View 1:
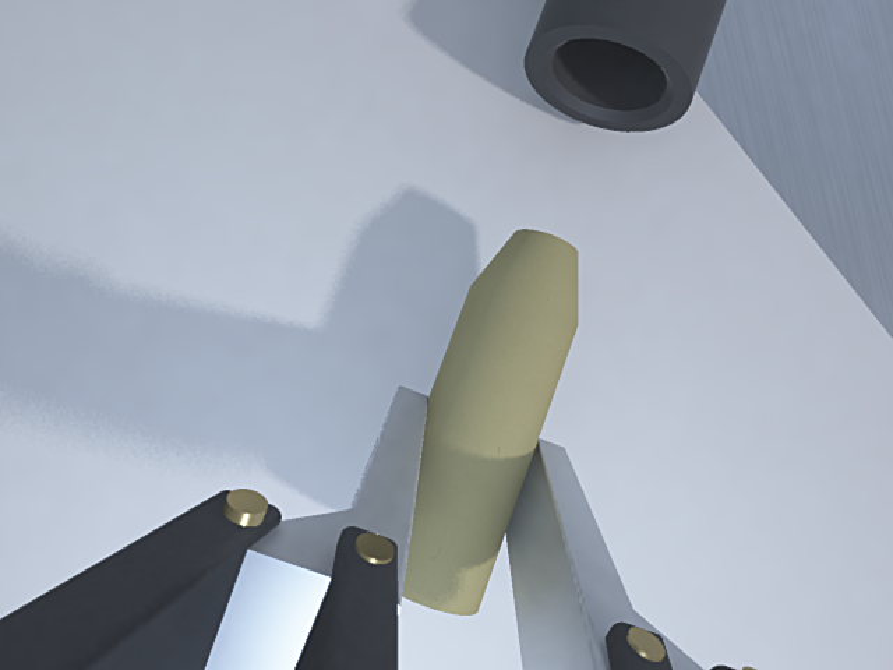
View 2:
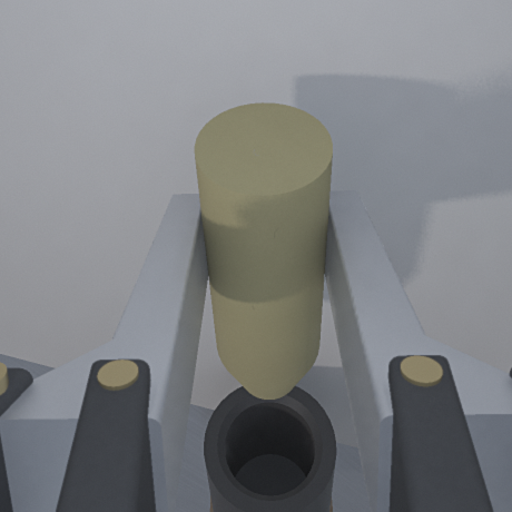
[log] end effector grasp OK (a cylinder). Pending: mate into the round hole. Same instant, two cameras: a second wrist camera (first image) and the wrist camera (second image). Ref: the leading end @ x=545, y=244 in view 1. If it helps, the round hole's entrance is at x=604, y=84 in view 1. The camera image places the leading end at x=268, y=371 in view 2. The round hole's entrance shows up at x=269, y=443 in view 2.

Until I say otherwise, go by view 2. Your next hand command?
It's lined up and straight, so push it straight in.
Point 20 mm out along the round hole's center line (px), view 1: x=575, y=166
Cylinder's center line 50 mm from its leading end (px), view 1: x=464, y=469
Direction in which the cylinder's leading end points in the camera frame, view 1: [0.35, -0.93, 0.12]
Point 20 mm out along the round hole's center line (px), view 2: x=269, y=408
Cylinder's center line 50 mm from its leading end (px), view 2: x=265, y=237
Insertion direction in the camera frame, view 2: [0.03, 0.78, 0.63]
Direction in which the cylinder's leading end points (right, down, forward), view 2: [0.04, 0.78, 0.63]
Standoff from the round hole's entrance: 38.6 mm
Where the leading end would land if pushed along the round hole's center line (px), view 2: x=270, y=443
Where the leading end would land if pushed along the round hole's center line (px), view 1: x=604, y=84
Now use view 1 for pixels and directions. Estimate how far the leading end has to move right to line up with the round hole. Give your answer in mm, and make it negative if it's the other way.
+0.1
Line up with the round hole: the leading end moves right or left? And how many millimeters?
Right, 0.1 mm
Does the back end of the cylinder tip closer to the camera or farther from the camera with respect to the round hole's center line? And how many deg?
0 degrees
